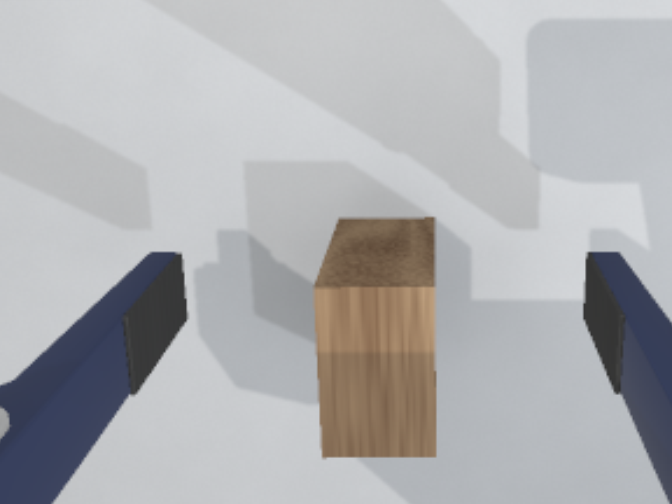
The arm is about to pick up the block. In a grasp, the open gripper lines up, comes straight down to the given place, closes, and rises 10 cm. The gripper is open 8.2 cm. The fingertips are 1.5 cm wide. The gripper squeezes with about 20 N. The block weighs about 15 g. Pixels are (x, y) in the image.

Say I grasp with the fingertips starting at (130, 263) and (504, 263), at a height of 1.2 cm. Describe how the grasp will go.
It's held firmly, and lifts cleanly.
